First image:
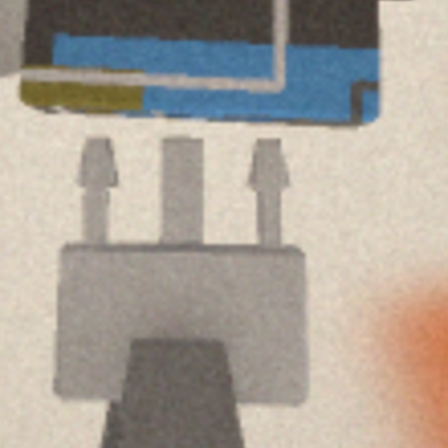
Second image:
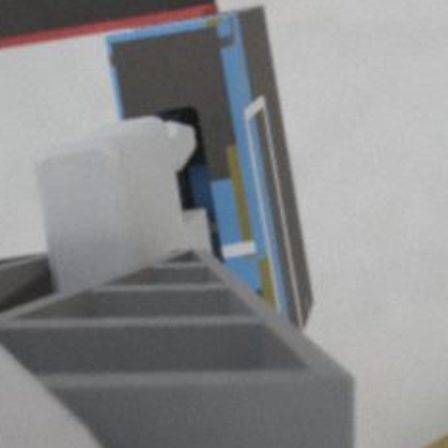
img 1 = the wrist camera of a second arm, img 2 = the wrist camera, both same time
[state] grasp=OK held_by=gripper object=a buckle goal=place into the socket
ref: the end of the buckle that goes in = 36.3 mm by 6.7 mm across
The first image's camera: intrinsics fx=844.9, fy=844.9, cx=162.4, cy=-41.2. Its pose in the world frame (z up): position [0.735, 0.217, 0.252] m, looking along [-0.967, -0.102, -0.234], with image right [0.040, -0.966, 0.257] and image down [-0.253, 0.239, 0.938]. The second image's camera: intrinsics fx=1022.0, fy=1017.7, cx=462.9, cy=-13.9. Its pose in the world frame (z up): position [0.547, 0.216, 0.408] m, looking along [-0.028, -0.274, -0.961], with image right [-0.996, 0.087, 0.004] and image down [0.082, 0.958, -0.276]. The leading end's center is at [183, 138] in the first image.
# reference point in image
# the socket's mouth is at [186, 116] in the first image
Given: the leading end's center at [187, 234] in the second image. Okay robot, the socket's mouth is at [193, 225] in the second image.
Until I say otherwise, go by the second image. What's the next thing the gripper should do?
Tilt the buckle's tail end 2° toward the bottom of the picture, pivoting on its leading end. Then guide it straight in.

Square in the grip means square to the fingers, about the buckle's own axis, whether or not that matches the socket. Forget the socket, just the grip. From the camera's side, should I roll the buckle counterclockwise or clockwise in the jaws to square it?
clockwise
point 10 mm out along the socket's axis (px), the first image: [183, 176]
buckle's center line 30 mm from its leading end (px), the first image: [181, 326]
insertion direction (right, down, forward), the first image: [0.05, -0.97, 0.25]
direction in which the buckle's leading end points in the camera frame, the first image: [0.01, -0.97, 0.26]
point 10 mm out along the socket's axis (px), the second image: [177, 243]
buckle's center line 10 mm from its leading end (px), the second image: [170, 251]
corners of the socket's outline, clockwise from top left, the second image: [148, 112], [197, 105], [237, 336], [189, 345]
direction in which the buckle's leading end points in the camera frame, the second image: [-0.02, 0.01, 1.00]
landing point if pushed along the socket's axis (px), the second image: [193, 227]
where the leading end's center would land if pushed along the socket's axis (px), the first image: [184, 116]

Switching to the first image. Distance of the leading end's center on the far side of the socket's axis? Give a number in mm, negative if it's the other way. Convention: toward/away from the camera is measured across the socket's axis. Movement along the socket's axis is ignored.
0
